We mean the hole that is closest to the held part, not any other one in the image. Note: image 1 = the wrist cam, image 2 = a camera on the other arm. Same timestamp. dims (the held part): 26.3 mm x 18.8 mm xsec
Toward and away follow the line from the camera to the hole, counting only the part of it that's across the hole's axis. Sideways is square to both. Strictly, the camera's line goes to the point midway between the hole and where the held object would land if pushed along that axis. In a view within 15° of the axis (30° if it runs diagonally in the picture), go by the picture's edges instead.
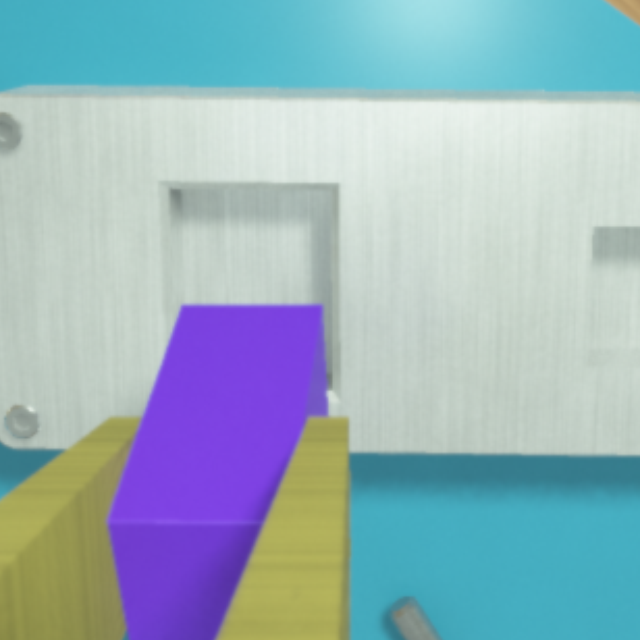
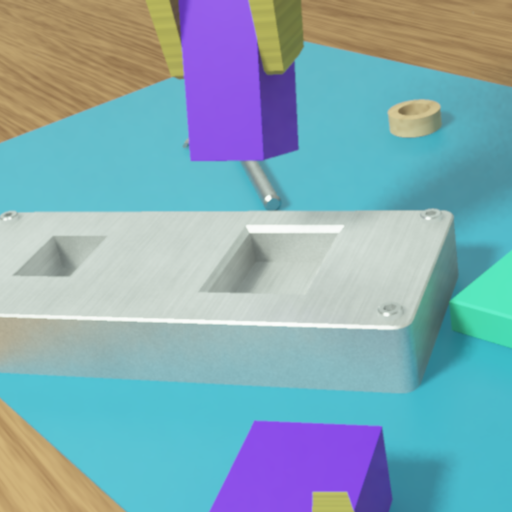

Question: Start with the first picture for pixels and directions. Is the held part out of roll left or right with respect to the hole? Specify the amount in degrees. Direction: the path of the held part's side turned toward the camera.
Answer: 0.7° left
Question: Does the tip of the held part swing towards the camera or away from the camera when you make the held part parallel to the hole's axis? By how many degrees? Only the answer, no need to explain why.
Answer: 16.7° away
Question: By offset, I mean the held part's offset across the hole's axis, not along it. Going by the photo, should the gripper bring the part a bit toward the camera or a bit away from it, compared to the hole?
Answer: A bit toward the camera, 3.5 mm.
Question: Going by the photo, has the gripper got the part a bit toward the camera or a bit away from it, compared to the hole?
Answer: A bit away from the camera, 3.5 mm.
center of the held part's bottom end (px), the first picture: [259, 383]
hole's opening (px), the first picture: [250, 293]
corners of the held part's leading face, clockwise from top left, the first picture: [182, 303], [322, 304], [331, 456], [201, 455]
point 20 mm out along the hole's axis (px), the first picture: [230, 328]
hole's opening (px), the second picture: [273, 257]
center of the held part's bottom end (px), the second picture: [246, 155]
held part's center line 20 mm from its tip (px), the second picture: [241, 73]
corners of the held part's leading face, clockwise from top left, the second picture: [190, 161], [231, 151], [298, 150], [263, 160]
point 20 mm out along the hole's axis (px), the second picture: [259, 186]
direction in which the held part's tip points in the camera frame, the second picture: [0.04, 0.96, 0.27]
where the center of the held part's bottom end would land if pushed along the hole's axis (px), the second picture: [264, 245]
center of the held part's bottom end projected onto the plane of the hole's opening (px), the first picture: [281, 332]
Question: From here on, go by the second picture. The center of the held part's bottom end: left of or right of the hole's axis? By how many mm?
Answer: 1.8 mm left
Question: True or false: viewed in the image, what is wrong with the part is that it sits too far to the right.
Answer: False
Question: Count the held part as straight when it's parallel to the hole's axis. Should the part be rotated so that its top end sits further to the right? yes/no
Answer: no
